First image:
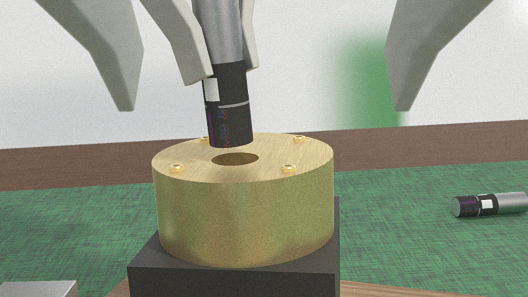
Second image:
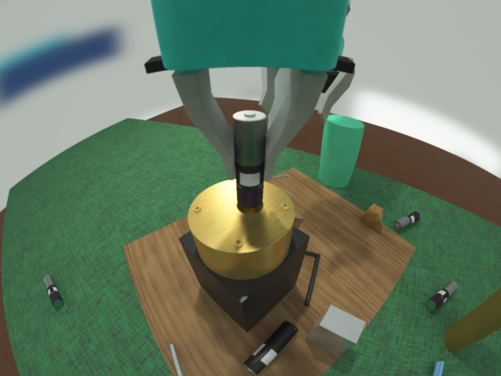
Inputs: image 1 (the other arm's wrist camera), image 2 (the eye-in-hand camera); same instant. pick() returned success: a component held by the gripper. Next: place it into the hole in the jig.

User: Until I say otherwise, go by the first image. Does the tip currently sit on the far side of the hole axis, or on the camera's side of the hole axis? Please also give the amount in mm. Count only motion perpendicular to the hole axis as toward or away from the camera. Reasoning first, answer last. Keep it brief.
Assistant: The first image: tip at [231, 142], hole at [235, 158]
The second image: tip at [249, 199], hole at [249, 204]
Let g be the gap along the axis, d the offset away from the first image's camera, and s the offset to the right in the first image
s ≈ -1.2 mm
In the first image it looks 7.6 mm out along the axis: 0.96 g + 0.28 d = 7.6
In the second image it looks 4.2 mm out along the axis: 0.75 g - 0.55 d + 0.37 s = 4.2
Solving: g = 7.4 mm, d = 1.7 mm
Answer: Far side, 1.7 mm
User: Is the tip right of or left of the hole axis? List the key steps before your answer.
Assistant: Tip at [231, 142], hole at [235, 158]
Gap along the axis ≈ 7.5 mm
Pushed straight in, it lands at [232, 158]
Its miss has a component of 2.5 px left
Scale that way ≈ 2.09 px/mm
Offset = 2.5 / 2.09 = 1.2 mm
Answer: Left
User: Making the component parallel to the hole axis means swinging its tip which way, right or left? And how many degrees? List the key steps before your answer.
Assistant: Tip at [231, 142]
50 mm back along its center line: [219, 36]
If it were straight, that would be at [225, 35]
The difference has a component of 5.9 px left
At about 2.21 px/mm, that's 5.9 / 2.21 = 2.7 mm
Its tail end leans asin(2.7 / 50) = 3° that way, so its tip points right
Answer: Left, 3°
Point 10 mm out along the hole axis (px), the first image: [233, 138]
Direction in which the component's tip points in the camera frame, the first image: [0.10, 0.97, 0.24]
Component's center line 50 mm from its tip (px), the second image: [249, 143]
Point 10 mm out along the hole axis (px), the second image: [249, 195]
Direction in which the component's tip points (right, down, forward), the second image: [0.00, 0.75, 0.66]
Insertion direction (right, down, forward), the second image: [0.03, 0.78, 0.62]
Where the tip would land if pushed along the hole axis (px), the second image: [250, 206]
